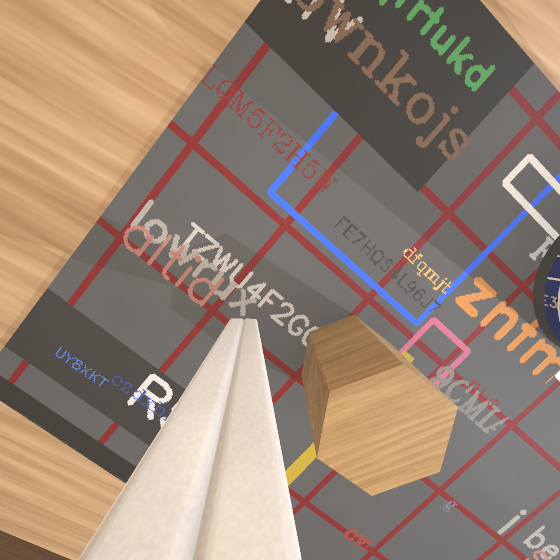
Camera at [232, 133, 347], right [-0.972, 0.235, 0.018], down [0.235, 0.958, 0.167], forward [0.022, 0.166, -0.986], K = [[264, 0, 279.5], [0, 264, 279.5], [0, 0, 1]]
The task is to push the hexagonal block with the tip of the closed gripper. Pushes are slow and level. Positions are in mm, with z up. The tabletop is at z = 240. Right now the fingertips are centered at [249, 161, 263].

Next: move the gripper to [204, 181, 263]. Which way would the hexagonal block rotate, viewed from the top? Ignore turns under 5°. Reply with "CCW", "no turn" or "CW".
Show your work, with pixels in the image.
The push goes from [244, 330] to [387, 353].
In the image, it goes mostly right.
The center of mass is at [361, 387].
The push's line passes above the center of mass.
Pushing right, above the center of mass, turns it clockwise.
Answer: CW
